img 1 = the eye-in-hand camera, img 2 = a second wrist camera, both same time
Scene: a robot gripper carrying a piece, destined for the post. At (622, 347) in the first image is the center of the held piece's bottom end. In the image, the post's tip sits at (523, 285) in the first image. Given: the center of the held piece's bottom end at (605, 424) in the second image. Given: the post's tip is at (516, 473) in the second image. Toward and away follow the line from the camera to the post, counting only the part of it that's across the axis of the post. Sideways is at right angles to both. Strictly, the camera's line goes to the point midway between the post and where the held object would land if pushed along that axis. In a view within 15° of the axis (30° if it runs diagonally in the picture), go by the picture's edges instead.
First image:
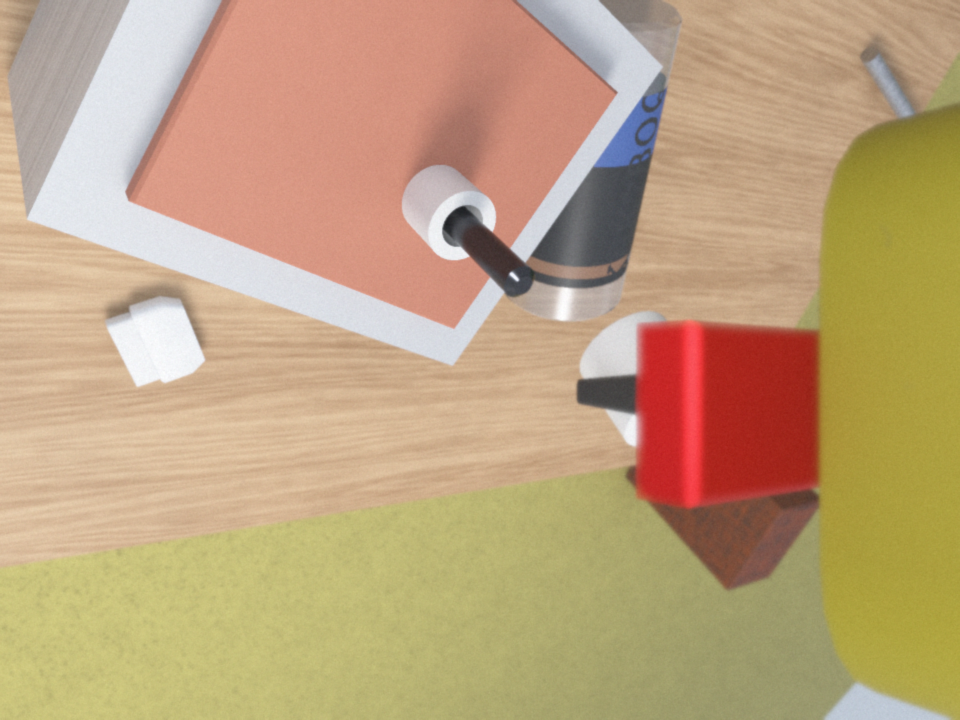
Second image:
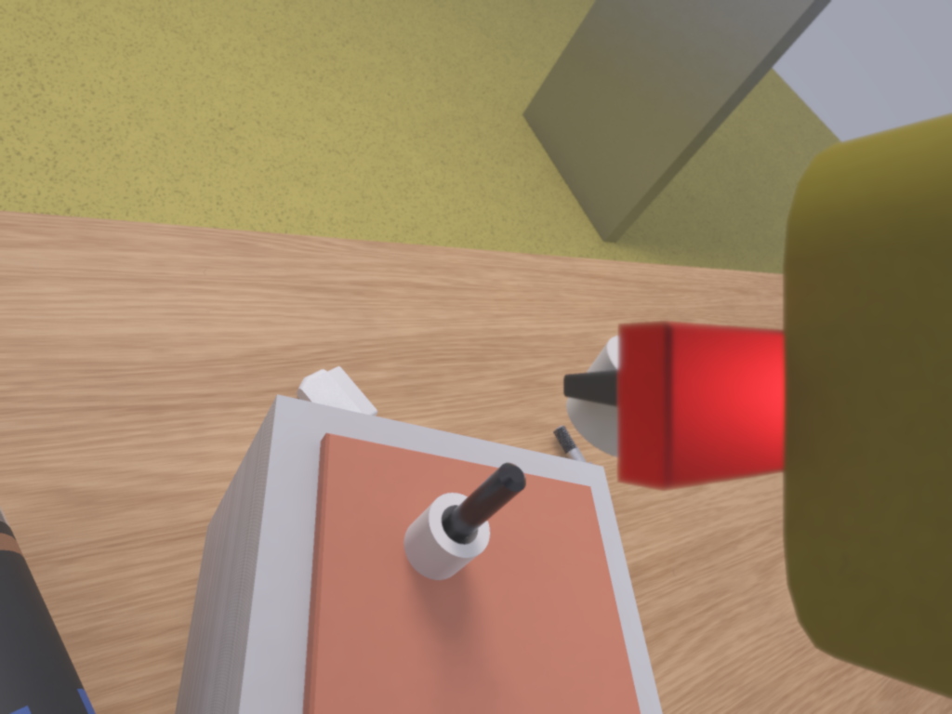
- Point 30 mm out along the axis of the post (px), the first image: (609, 369)
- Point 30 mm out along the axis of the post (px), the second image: (595, 402)
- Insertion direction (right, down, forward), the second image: [-0.48, 0.58, 0.65]
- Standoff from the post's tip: 30 mm
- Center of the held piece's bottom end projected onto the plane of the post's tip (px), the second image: (523, 493)
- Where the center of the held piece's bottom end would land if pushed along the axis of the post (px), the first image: (533, 264)
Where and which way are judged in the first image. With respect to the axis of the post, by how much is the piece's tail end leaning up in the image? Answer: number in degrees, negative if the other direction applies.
-9
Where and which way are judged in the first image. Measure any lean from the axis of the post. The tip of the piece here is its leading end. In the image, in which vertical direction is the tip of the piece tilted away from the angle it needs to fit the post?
Up
